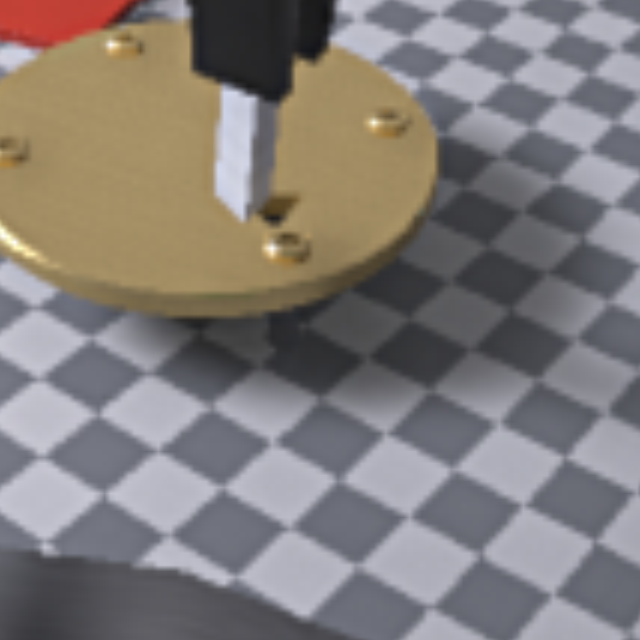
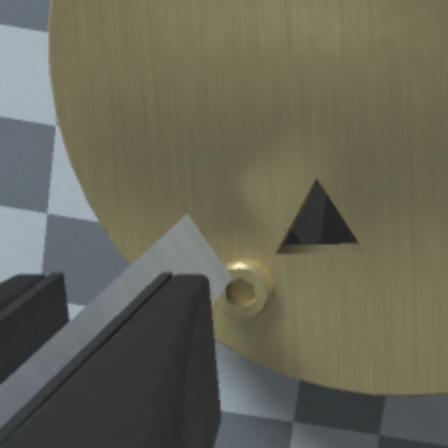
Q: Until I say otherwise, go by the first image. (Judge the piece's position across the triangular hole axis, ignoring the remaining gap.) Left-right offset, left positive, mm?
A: 4.5 mm
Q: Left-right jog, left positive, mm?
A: -4.5 mm
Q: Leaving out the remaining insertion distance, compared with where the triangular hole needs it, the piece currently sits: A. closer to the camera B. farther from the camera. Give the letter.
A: A
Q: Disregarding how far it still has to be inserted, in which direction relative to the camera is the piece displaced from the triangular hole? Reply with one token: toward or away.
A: toward
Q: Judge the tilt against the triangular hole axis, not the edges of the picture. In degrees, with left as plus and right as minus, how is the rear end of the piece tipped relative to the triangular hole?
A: -3°
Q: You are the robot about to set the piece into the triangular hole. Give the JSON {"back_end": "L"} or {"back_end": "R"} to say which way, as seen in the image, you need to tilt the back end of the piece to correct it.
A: {"back_end": "L"}
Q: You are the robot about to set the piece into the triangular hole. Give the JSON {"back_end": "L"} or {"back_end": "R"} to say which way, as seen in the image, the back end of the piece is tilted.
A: {"back_end": "R"}
